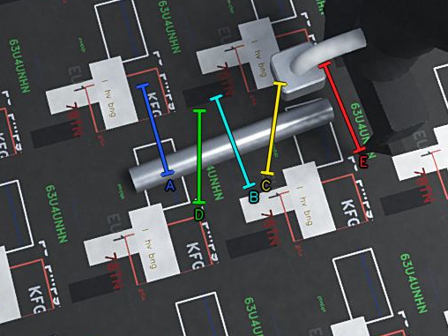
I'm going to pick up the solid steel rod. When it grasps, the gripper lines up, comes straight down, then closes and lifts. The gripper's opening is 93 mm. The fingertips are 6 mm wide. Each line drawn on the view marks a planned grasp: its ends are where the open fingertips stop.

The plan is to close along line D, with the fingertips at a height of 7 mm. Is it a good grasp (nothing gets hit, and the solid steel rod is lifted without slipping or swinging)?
No
